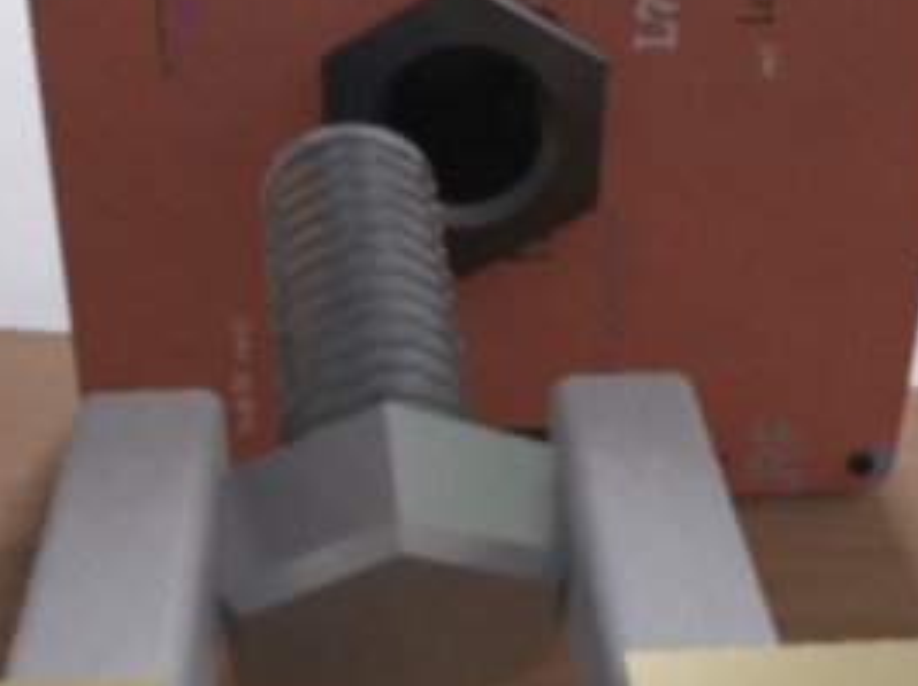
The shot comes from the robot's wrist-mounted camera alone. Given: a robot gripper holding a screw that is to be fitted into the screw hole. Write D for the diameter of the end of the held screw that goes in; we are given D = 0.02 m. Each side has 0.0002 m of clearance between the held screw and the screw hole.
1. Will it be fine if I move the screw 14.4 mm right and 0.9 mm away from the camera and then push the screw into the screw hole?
Not yet. Tilt the screw's rear end 3° left and 21° towards the camera, pivoting on its tip. Then make that move, and slide it straight in.
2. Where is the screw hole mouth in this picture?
(463, 137)
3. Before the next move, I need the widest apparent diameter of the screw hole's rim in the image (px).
165 px
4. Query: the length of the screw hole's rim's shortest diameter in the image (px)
152 px
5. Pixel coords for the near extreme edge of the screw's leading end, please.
(341, 126)
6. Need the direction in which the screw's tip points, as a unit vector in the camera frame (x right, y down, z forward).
[-0.13, -0.76, 0.64]
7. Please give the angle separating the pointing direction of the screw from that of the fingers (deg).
18°
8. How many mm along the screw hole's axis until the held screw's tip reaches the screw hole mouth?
13.7 mm
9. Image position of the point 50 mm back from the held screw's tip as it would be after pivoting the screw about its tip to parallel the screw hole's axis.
(343, 420)
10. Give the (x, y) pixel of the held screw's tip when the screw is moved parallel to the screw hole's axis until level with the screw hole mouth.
(347, 139)
